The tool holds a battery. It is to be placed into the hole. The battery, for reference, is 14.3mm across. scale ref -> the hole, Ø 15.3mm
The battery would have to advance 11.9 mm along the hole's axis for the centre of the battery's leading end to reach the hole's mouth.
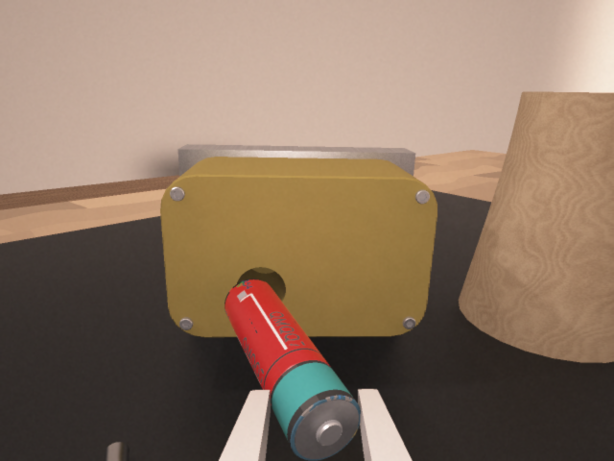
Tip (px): (249, 301)
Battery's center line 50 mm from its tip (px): (327, 430)
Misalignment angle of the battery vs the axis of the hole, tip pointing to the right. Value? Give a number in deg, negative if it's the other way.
-21
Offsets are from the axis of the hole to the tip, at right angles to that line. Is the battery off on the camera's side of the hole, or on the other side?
the camera's side
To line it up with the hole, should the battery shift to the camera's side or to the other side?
the other side
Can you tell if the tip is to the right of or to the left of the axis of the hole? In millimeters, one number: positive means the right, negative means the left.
-2.9
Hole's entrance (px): (260, 290)
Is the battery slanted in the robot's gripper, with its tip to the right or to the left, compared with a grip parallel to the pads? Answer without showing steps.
Left
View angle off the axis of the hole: 25 degrees
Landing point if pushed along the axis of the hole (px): (252, 283)
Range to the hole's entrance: 13.6 cm
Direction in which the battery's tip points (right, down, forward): [-0.40, -0.33, 0.86]
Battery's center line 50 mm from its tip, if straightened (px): (226, 435)
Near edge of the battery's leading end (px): (252, 278)
